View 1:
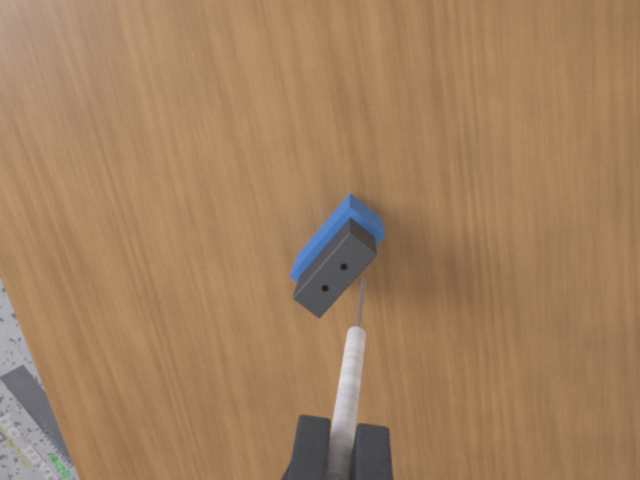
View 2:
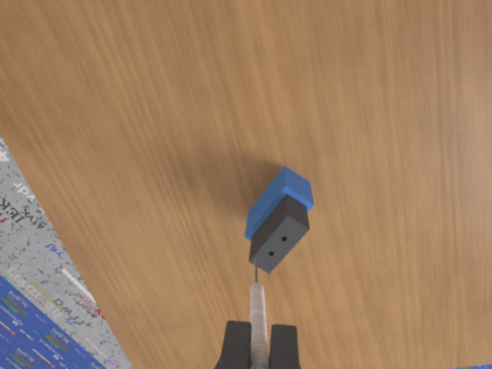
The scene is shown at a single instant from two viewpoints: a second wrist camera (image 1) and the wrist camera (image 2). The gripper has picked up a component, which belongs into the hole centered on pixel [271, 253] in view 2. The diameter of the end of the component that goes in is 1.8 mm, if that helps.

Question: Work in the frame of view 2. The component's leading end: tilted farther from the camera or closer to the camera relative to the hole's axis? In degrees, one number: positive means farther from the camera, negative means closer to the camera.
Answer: 13.8
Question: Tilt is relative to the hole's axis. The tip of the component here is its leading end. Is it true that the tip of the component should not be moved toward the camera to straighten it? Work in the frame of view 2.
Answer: No
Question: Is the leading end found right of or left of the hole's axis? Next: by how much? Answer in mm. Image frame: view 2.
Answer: Left, 9 mm
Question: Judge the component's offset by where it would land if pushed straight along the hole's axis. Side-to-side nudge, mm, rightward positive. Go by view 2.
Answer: 9 mm
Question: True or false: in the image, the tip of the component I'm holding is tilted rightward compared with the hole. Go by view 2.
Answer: False
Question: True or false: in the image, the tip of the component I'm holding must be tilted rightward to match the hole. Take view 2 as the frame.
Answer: True
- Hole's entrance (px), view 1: (344, 267)
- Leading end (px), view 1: (364, 275)
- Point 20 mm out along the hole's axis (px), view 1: (343, 283)
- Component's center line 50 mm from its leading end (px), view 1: (353, 355)
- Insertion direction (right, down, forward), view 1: [0.07, -0.28, 0.96]
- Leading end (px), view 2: (255, 258)
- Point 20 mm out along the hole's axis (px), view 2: (270, 274)
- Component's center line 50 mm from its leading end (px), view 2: (257, 300)
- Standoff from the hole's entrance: 7 mm
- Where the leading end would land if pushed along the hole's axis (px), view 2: (256, 252)
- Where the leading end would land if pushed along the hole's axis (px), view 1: (364, 270)
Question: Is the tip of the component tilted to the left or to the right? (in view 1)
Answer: The tip is tilted to the right.
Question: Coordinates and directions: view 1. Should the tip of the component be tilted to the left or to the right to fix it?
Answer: The tip should be tilted to the left.
